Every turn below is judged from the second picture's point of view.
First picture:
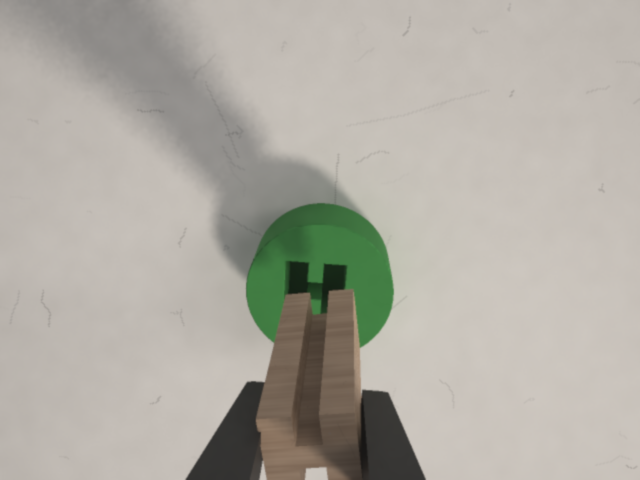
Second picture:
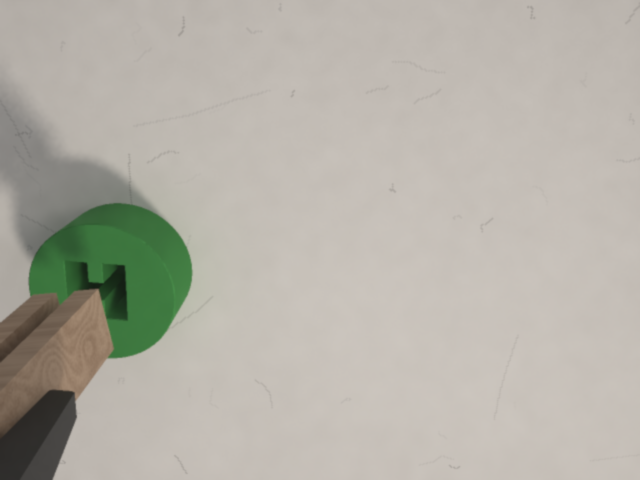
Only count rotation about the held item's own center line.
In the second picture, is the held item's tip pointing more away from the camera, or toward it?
Away
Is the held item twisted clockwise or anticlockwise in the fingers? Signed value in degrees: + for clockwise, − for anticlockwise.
-10
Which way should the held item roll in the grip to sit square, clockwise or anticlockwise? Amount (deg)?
Clockwise, 10 degrees
